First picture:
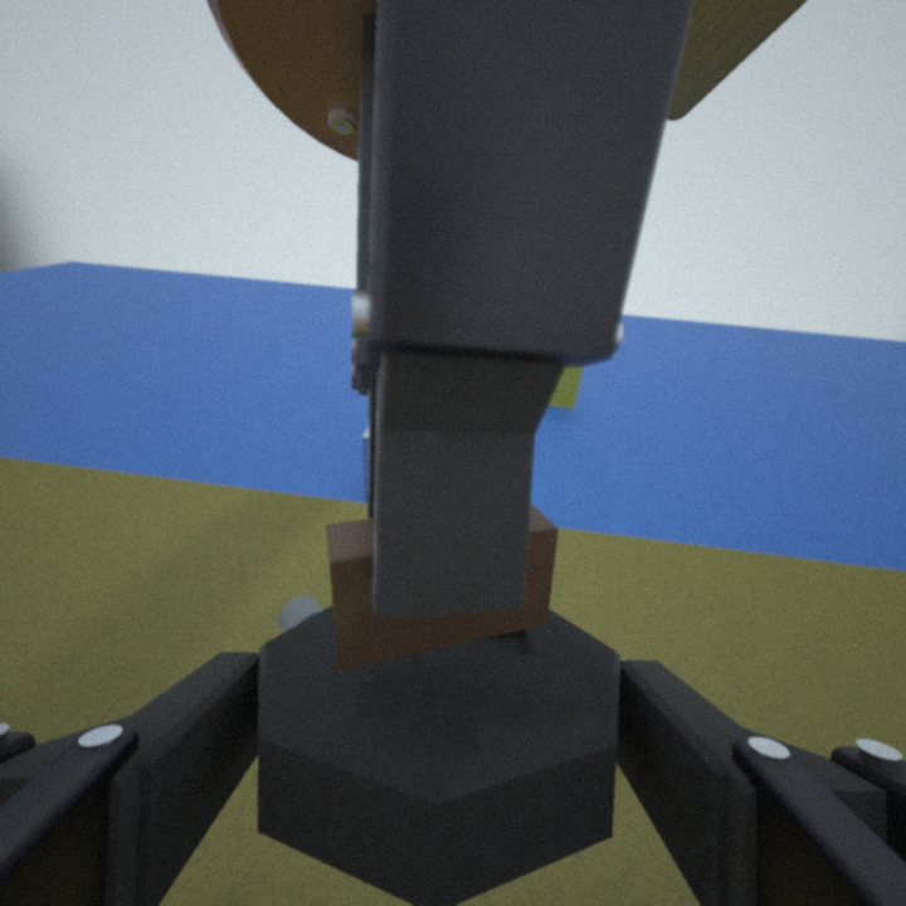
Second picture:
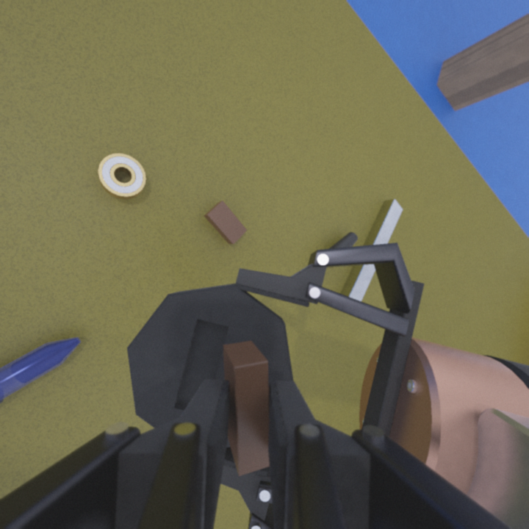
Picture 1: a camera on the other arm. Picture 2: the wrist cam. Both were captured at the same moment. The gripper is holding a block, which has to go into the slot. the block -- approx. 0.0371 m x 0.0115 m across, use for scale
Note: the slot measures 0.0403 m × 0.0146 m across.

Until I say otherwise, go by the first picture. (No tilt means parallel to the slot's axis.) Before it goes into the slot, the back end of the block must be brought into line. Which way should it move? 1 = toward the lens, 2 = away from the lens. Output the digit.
2
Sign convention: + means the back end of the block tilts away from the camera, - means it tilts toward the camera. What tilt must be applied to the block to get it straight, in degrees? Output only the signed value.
+17
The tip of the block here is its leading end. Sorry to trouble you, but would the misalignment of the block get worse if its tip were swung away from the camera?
Yes
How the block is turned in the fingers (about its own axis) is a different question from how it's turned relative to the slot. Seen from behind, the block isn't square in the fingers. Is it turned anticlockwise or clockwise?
anticlockwise
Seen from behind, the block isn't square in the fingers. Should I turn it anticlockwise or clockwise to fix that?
clockwise
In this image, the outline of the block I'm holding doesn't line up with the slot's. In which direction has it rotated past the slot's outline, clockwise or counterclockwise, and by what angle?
Counterclockwise, 17°.
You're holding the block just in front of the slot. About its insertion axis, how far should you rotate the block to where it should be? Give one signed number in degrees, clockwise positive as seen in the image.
+17°
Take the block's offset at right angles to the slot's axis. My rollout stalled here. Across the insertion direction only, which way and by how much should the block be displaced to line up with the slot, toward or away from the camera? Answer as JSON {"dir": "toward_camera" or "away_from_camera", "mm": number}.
{"dir": "away_from_camera", "mm": 18}
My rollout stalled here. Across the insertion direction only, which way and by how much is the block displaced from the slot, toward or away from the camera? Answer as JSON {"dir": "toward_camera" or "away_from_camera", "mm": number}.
{"dir": "toward_camera", "mm": 18}
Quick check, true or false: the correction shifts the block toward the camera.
False
